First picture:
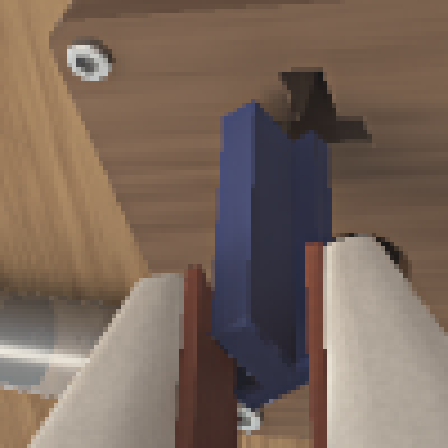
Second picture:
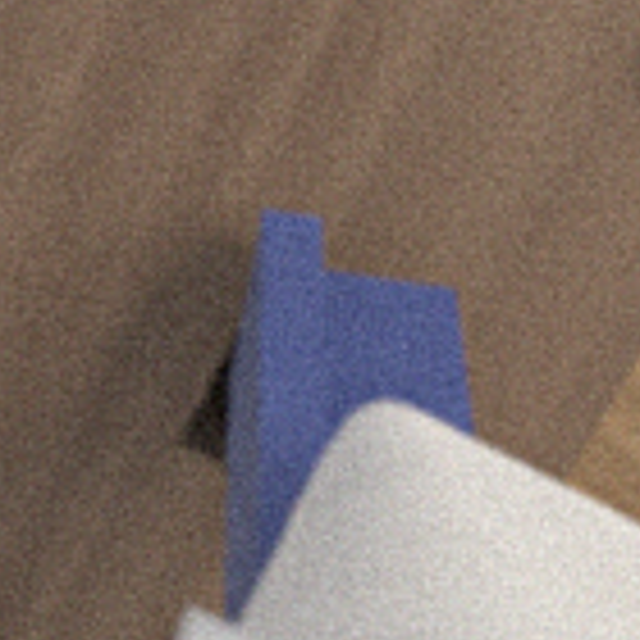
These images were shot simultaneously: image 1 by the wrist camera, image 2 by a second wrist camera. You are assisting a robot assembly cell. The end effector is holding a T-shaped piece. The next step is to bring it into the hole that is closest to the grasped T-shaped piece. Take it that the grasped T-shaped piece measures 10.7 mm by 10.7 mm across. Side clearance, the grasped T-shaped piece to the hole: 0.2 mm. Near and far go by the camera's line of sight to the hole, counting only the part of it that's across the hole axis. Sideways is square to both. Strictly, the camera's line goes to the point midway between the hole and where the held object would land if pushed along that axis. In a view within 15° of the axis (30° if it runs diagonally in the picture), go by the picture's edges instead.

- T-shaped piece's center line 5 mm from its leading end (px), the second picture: (349, 355)
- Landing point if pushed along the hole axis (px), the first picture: (270, 121)
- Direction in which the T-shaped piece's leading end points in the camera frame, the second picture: [-0.06, -0.55, 0.84]
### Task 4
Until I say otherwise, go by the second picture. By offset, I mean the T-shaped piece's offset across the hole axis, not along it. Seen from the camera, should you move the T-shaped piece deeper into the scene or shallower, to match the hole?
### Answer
Deeper
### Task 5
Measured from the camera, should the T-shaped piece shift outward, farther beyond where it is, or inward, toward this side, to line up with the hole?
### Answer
Outward
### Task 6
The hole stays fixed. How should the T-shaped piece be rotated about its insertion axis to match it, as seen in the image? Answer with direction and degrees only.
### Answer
clockwise 20 degrees
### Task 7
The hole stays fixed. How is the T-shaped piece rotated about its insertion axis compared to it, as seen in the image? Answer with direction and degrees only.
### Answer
counterclockwise 20 degrees
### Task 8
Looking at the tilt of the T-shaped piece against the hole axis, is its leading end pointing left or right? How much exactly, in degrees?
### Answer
12° right
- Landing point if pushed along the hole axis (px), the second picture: (340, 293)
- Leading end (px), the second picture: (347, 306)
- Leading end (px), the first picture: (265, 134)
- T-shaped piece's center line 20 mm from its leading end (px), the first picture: (263, 256)
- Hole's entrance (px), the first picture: (313, 108)
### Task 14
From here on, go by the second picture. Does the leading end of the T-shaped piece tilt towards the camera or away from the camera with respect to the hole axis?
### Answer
Towards
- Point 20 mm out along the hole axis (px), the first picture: (268, 234)
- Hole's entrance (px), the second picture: (315, 400)
